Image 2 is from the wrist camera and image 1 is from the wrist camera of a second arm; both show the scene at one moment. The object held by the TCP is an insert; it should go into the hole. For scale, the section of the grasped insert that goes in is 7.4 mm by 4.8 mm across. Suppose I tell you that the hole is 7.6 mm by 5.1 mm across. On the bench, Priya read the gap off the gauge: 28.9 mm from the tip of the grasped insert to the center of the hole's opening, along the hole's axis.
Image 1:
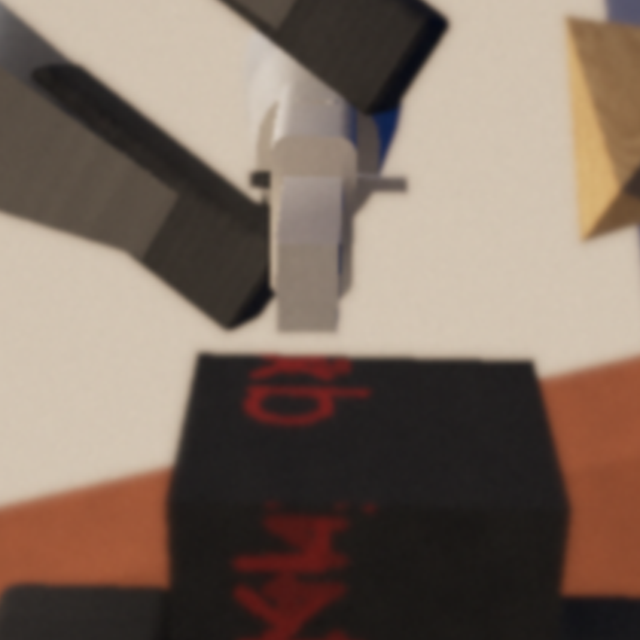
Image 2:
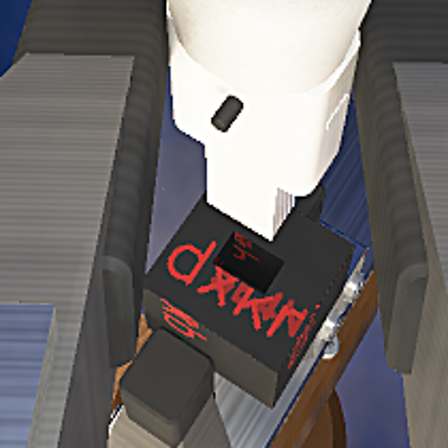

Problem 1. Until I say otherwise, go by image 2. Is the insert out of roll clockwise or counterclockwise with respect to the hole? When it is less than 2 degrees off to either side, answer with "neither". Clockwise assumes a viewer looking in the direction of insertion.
neither
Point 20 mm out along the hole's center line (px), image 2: (252, 196)
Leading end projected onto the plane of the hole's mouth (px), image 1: (294, 475)
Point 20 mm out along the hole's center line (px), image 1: (362, 369)
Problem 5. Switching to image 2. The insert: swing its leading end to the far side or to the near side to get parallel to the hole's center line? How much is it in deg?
0 degrees
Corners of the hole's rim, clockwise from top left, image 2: (233, 230), (285, 261), (264, 295), (211, 263)
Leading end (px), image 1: (307, 289)
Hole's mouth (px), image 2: (248, 262)
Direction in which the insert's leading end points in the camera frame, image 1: [-0.01, 0.54, -0.84]
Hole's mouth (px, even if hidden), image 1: (364, 511)
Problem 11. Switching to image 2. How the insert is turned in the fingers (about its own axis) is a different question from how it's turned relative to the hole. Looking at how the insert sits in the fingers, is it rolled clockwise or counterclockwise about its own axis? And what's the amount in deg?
Clockwise, 31 degrees
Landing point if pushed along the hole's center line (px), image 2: (246, 299)
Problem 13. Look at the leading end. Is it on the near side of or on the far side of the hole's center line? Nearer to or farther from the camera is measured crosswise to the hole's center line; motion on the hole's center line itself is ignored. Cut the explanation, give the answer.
Near side
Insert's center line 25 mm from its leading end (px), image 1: (315, 183)
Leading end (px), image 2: (251, 203)
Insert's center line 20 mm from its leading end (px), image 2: (257, 104)
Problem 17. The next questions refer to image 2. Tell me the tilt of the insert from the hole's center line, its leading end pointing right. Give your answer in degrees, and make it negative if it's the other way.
0
